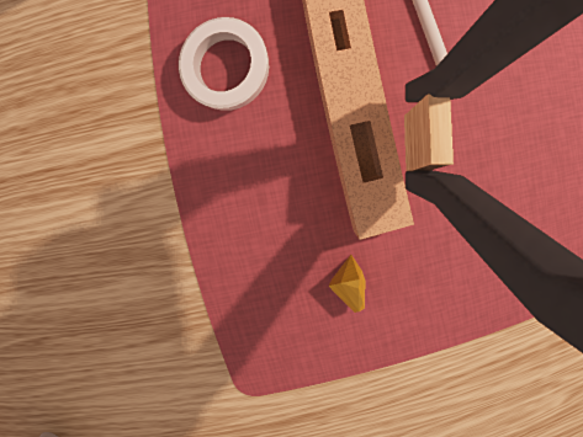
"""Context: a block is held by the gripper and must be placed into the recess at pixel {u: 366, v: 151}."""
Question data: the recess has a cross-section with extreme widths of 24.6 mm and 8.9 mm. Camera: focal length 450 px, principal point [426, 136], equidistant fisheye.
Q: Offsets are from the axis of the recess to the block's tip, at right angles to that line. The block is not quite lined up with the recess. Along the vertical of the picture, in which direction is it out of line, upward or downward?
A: Upward
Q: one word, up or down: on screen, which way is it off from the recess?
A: up
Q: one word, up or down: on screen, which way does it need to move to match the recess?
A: down
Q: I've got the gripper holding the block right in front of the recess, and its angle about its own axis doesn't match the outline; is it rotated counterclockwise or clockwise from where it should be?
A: It's rotated 13° clockwise from where it should be.
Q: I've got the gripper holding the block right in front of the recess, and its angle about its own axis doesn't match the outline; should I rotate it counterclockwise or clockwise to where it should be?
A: Rotate it 13° counterclockwise.
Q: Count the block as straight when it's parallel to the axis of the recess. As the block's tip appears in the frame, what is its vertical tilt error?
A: Tip tilted down
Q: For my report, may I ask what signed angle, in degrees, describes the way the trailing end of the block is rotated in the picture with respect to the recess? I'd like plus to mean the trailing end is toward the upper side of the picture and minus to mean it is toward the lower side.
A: +8°
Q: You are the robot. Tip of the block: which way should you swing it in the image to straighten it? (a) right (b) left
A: b
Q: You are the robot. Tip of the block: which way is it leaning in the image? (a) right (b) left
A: a
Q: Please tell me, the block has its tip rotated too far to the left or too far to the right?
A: Too far to the right.
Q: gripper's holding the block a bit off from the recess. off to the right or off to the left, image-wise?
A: to the right
